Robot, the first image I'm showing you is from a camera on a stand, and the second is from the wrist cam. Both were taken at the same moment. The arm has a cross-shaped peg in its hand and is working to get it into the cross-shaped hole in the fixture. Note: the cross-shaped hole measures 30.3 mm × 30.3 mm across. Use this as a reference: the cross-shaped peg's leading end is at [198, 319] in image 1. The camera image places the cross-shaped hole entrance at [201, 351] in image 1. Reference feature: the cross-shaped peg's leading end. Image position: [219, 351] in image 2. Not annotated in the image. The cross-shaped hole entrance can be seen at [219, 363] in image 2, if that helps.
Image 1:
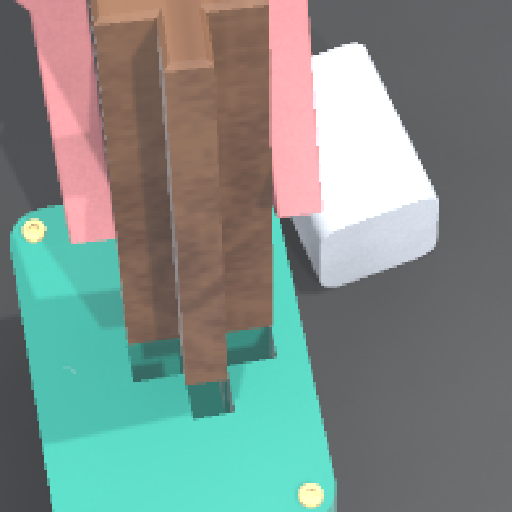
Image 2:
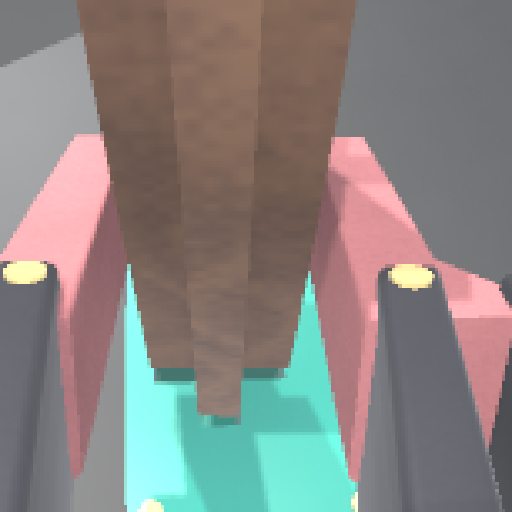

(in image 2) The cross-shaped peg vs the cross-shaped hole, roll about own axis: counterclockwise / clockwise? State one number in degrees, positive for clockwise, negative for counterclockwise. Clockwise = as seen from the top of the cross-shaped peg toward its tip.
3
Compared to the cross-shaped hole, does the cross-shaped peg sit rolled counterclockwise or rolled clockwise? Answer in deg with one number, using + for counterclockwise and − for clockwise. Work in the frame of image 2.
-3
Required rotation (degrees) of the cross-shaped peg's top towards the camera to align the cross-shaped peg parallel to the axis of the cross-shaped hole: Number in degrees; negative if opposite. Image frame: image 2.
1
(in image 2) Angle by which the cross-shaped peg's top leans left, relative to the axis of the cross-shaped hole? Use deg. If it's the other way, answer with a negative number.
1
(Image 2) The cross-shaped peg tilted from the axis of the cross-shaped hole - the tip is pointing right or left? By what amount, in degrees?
1 degree right
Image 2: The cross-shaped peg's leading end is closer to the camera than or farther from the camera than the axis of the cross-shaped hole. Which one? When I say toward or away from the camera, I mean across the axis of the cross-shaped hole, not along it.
Closer
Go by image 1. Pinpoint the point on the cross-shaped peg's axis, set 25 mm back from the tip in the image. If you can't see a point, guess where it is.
[195, 264]
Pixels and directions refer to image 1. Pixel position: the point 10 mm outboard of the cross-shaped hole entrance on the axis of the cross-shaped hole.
[200, 329]
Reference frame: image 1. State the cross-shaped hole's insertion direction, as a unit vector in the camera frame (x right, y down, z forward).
[0.01, 0.52, 0.86]
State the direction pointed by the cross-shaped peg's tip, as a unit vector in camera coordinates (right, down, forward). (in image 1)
[0.00, 0.51, 0.86]
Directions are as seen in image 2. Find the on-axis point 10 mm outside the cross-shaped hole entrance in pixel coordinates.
[219, 348]
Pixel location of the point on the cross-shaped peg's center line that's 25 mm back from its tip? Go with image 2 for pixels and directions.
[219, 305]
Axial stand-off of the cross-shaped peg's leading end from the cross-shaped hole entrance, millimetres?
12 mm
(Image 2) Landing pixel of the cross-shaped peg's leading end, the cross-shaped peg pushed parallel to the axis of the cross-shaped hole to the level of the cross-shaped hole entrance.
[219, 369]
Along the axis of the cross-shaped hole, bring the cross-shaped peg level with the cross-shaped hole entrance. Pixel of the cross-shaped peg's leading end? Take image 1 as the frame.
[200, 344]
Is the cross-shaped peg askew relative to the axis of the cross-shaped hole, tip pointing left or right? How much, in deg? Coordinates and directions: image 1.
1 degree left
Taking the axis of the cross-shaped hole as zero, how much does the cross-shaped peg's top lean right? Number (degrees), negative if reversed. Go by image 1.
1
